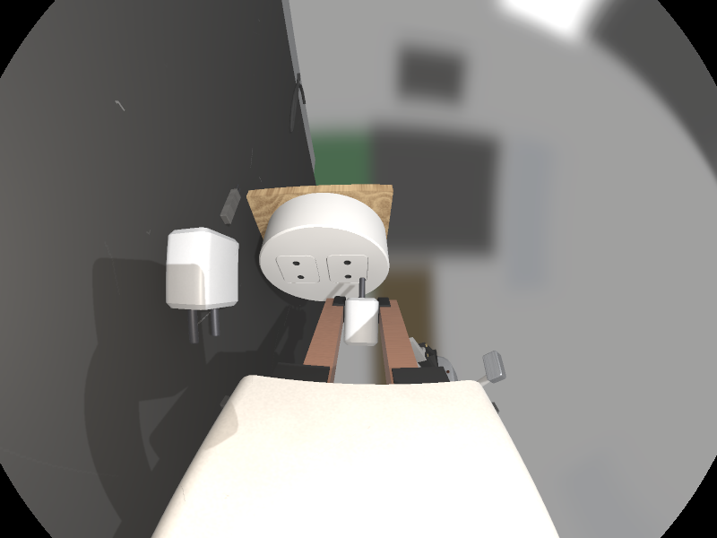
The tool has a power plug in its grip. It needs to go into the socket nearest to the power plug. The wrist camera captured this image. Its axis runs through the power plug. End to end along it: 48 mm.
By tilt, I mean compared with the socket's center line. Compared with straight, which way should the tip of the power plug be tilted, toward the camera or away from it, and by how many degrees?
Away from the camera, 21°
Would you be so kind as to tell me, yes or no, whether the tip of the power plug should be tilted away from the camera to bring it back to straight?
Yes
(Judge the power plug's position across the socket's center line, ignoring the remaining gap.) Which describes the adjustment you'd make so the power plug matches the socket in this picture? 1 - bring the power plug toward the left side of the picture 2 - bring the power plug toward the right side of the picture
1
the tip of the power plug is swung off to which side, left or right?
right
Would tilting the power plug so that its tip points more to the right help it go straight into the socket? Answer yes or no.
no
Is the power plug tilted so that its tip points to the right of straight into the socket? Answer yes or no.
yes
